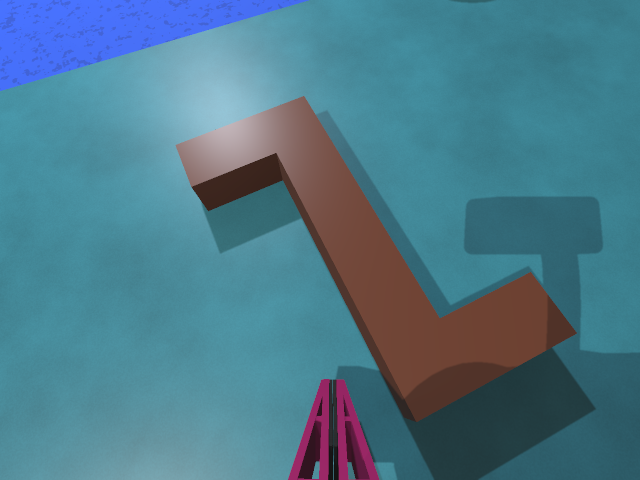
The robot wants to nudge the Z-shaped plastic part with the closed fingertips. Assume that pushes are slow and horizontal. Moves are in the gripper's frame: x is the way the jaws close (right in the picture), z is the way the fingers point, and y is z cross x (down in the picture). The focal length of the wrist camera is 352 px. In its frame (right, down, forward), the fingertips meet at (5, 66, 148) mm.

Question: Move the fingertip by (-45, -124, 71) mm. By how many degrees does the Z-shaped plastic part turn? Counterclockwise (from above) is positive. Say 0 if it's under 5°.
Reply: -9

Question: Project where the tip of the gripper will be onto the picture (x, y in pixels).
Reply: (253, 128)
